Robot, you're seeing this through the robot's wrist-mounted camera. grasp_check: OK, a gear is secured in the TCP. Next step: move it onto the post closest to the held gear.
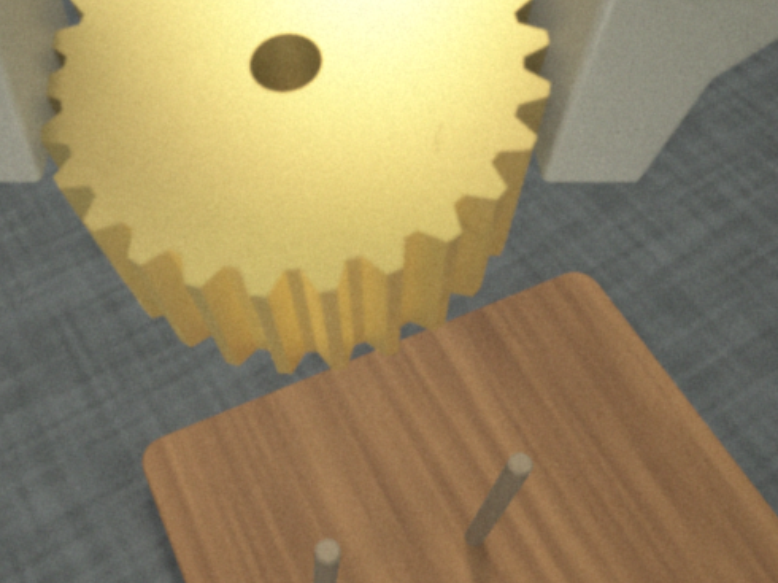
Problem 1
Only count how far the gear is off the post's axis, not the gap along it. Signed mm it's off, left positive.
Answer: 5 mm
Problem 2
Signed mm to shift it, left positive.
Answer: -5 mm
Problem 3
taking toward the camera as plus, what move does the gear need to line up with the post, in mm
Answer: +12 mm
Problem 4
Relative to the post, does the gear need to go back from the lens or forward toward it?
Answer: Forward toward the lens, 12 mm.
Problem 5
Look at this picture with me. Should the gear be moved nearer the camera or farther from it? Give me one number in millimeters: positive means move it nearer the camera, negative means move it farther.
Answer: +12 mm
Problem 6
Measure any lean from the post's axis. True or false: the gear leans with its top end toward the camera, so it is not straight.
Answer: True
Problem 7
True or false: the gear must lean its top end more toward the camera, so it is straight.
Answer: False
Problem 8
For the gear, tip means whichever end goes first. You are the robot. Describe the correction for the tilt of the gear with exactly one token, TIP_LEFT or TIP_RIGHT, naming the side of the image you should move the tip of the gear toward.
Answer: TIP_LEFT
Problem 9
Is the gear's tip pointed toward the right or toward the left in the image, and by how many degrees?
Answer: Toward the right, 4.9°
